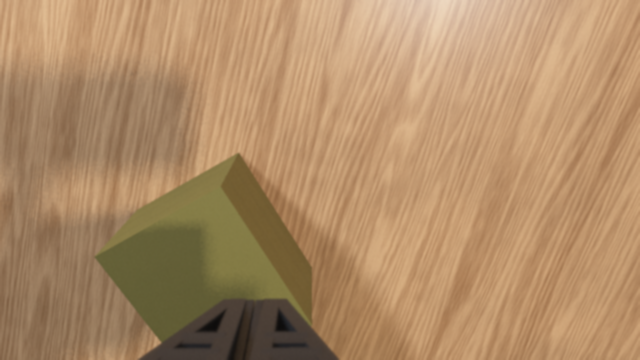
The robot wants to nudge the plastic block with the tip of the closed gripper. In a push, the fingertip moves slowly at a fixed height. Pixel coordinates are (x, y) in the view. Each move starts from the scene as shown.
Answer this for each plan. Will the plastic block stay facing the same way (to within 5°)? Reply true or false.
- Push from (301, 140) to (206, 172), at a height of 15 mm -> false
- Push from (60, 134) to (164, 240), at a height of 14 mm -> false
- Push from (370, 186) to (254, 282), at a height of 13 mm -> false
